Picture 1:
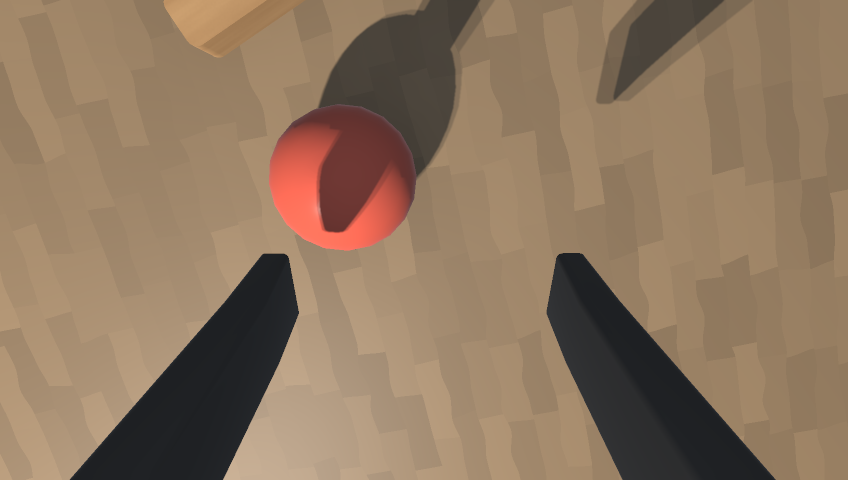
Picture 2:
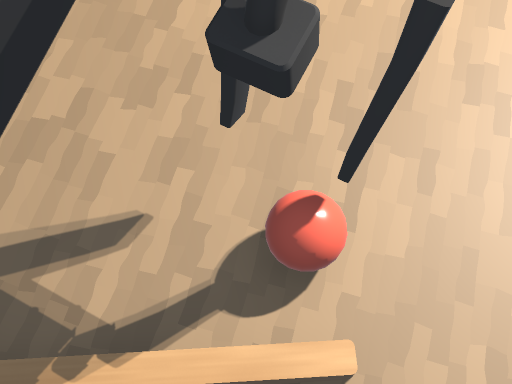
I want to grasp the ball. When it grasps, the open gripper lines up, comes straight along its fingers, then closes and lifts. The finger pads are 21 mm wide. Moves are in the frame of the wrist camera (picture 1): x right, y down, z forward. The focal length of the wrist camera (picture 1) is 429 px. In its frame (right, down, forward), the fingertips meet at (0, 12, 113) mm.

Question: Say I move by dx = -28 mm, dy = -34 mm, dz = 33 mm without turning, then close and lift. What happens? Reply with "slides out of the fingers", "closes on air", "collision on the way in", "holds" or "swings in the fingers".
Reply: holds

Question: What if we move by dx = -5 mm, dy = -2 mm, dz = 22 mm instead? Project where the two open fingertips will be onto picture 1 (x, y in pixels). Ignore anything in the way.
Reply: (298, 272) and (513, 272)

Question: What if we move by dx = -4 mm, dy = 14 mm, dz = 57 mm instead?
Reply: (328, 304) and (498, 304)

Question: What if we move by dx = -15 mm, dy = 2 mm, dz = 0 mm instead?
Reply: (237, 294) and (494, 294)

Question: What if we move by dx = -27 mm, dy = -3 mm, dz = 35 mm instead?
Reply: (245, 266) and (442, 266)
